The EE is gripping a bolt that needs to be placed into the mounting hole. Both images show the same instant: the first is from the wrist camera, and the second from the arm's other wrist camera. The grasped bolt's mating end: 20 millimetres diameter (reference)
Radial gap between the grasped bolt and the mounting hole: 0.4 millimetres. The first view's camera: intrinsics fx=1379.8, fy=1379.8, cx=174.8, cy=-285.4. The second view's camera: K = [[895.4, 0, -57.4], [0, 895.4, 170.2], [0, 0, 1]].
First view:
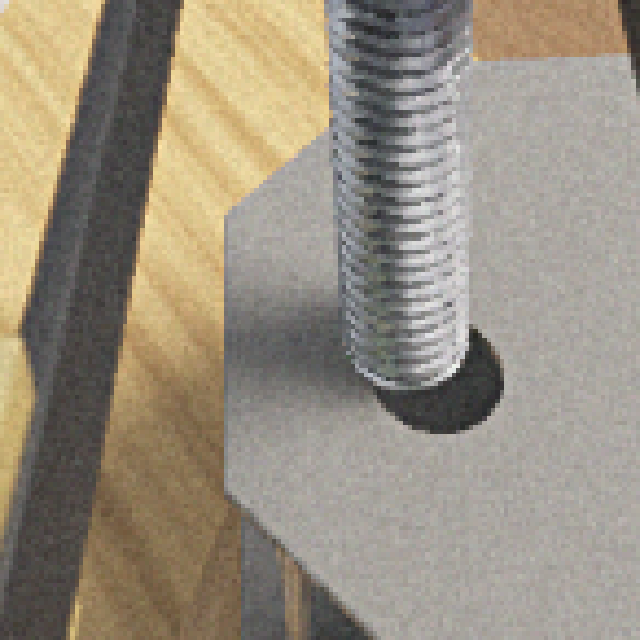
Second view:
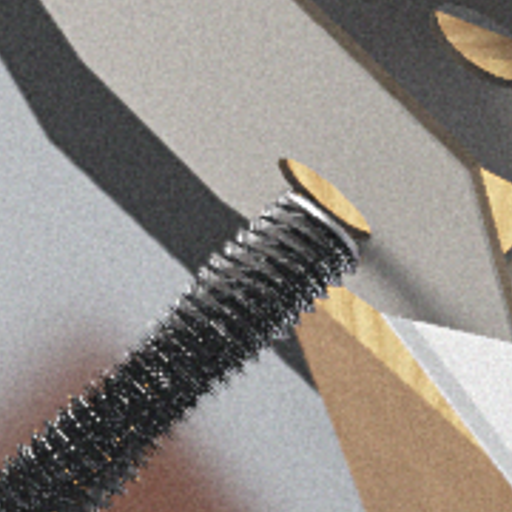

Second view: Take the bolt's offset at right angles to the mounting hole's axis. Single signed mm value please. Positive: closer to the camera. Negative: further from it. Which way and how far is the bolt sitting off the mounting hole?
-5.3

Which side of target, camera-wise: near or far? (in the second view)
Far.

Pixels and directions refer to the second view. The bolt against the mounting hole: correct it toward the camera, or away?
toward the camera

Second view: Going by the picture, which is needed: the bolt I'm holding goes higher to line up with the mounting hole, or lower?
higher

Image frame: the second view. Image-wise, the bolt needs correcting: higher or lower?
Higher
